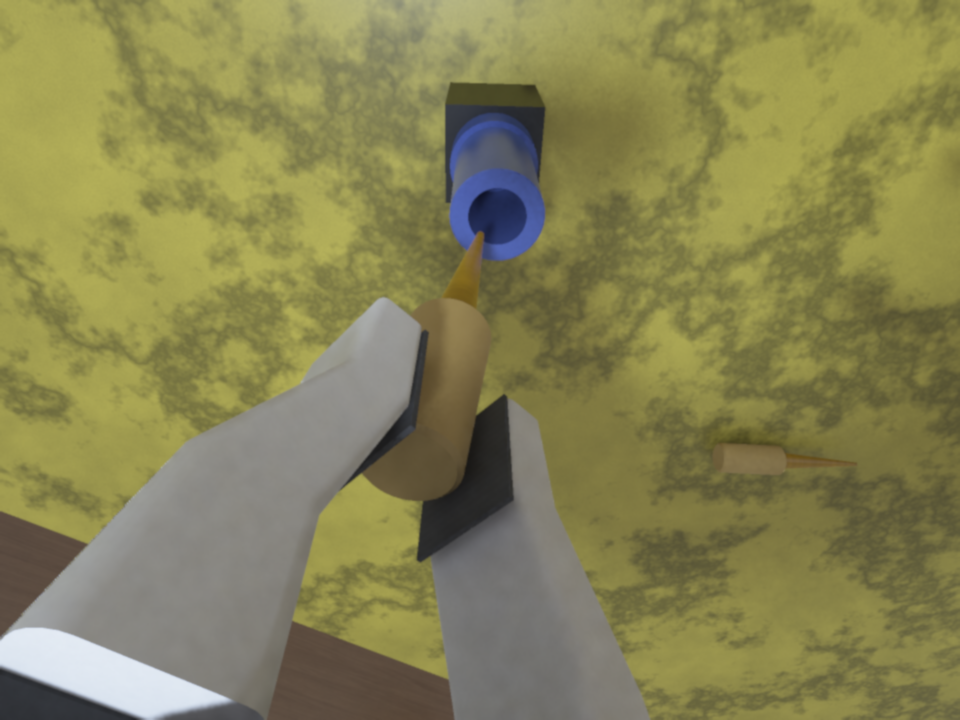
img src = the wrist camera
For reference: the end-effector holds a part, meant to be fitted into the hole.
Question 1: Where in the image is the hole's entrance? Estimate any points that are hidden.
(497, 217)
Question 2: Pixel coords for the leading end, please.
(480, 234)
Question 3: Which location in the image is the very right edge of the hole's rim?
(526, 215)
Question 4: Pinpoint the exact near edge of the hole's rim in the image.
(496, 187)
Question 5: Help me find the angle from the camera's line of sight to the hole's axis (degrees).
20 degrees
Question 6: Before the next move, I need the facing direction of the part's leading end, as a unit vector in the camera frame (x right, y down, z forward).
[0.13, -0.59, 0.80]
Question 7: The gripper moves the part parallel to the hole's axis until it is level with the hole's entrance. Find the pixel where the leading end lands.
(480, 222)
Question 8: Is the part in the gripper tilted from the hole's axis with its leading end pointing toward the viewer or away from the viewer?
Toward
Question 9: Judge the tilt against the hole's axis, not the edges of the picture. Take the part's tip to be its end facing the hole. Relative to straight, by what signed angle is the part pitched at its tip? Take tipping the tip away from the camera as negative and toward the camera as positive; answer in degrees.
+2°
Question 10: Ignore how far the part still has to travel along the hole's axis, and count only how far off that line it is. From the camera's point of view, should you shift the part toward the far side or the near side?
The near side
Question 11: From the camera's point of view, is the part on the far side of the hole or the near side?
The far side
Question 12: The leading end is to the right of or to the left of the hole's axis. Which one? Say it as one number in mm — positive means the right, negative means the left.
-5.0
